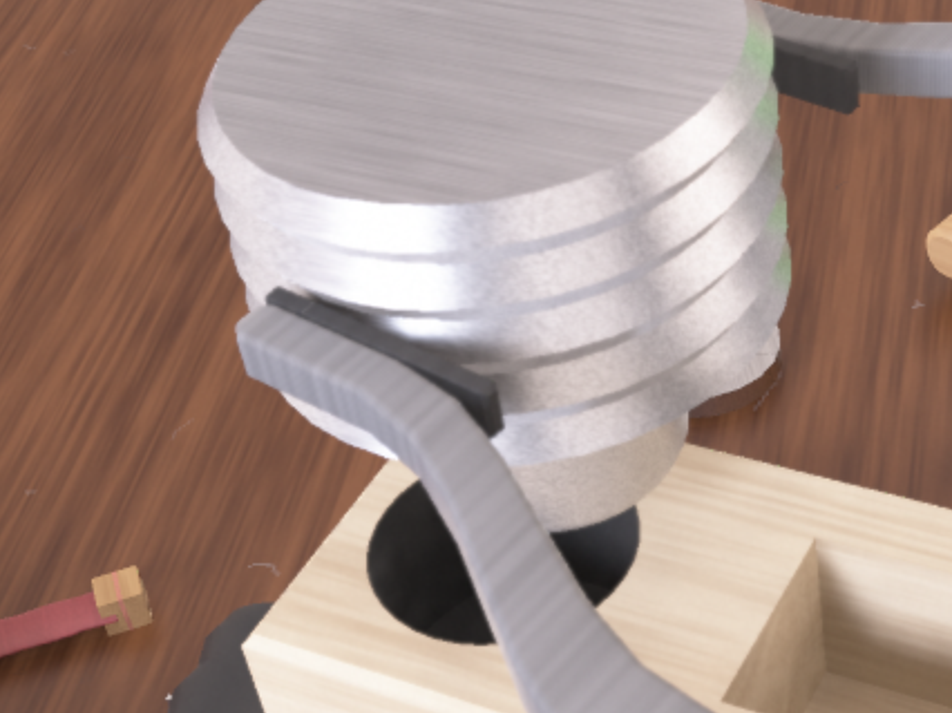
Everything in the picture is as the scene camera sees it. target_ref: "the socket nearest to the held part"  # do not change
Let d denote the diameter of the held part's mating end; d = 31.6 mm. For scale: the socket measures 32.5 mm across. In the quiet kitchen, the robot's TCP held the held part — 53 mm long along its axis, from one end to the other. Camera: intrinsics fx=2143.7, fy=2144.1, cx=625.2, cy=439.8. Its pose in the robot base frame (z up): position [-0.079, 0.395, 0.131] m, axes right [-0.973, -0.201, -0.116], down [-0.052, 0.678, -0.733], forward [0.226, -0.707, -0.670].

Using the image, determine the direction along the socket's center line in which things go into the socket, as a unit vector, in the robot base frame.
[0.00, 0.00, -1.00]
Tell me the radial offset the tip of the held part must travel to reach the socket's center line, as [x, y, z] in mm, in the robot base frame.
[5.9, 6.9, 0.0]
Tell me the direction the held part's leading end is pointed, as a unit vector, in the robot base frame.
[0.00, 0.00, -1.00]
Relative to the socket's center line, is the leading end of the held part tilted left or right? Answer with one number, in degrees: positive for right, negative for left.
0
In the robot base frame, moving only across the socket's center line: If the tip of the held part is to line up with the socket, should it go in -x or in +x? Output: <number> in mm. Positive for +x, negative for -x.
5.9
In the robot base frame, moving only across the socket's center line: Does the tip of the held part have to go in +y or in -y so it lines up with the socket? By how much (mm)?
+y, 6.9 mm
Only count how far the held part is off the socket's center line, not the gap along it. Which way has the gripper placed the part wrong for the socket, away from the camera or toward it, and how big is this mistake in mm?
Away from the camera, 4.3 mm.
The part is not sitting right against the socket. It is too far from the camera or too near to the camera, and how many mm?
Too far from the camera, by 4.3 mm.
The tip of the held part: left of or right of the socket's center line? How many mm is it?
Right, 8.1 mm
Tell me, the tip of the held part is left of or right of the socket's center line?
Right
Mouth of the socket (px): (503, 541)
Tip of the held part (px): (553, 440)
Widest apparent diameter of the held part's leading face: 259 px
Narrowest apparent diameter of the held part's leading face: 172 px
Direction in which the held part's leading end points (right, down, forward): [0.12, 0.73, 0.67]
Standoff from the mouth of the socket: 10.1 mm
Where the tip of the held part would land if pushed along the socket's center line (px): (565, 503)
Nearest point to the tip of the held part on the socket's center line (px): (489, 479)
